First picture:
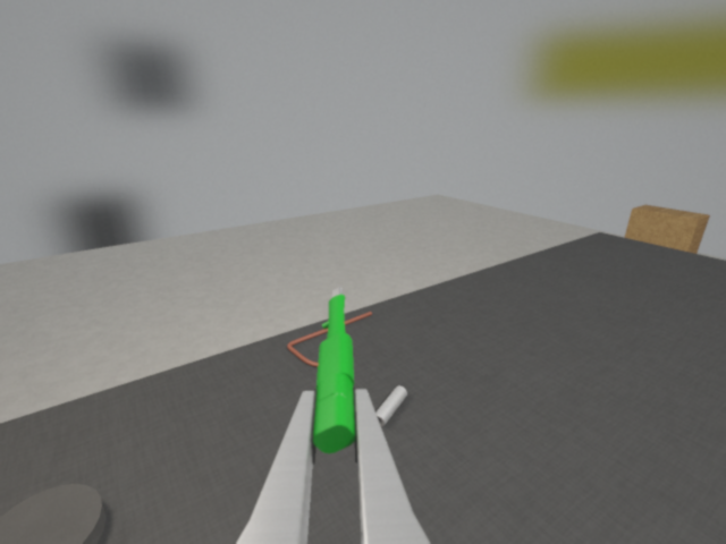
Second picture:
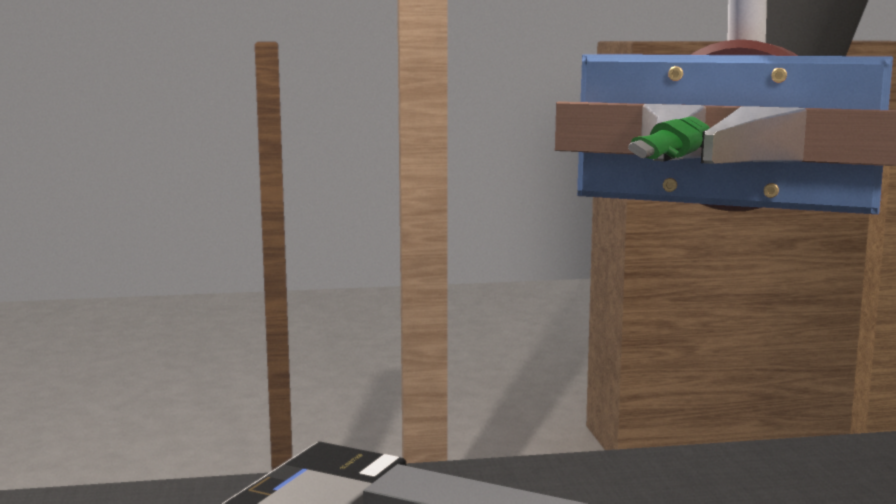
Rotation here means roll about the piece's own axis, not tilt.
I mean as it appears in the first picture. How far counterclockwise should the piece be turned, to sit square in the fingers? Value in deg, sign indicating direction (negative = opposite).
-30

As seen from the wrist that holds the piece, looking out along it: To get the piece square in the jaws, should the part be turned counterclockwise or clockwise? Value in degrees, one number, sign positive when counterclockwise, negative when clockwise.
-30

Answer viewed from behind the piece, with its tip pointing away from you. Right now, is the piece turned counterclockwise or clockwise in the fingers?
Counterclockwise

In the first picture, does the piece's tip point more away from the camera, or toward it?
Away

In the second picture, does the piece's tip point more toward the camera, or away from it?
Toward
